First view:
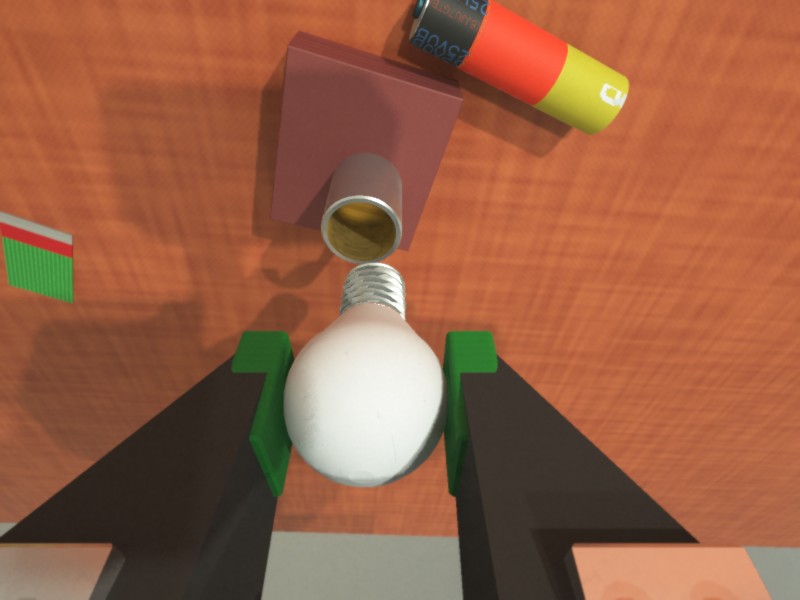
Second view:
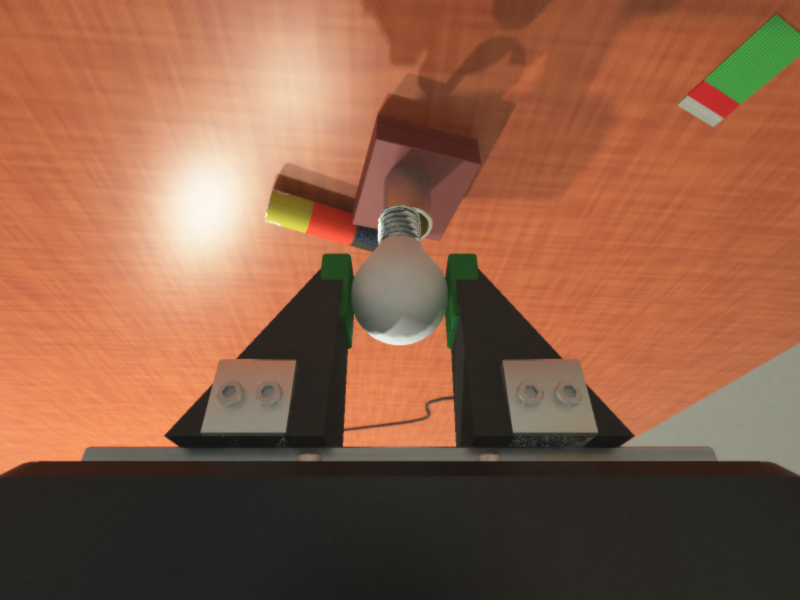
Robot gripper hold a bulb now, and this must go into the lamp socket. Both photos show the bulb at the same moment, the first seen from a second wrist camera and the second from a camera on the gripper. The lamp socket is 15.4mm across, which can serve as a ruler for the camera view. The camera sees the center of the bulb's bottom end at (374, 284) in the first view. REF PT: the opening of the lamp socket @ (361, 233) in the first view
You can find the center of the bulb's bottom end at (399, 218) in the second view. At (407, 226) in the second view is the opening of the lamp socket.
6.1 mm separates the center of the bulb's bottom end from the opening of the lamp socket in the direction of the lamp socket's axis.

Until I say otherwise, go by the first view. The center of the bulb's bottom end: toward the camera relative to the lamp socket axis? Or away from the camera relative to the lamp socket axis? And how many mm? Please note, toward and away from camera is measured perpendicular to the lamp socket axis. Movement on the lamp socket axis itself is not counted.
Away, 9 mm

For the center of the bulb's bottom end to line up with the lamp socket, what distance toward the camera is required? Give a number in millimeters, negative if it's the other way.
+9

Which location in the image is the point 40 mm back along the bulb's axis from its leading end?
(364, 446)

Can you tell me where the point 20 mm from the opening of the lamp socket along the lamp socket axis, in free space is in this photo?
(354, 292)

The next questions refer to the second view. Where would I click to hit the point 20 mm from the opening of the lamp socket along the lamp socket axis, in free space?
(408, 270)

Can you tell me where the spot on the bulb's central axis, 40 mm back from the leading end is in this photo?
(399, 322)

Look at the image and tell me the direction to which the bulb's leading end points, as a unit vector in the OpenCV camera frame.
[0.00, -0.83, 0.56]

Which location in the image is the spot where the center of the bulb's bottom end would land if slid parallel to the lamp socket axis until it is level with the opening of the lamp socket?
(399, 205)

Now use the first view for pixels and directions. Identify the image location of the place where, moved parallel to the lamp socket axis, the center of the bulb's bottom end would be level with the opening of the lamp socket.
(375, 268)
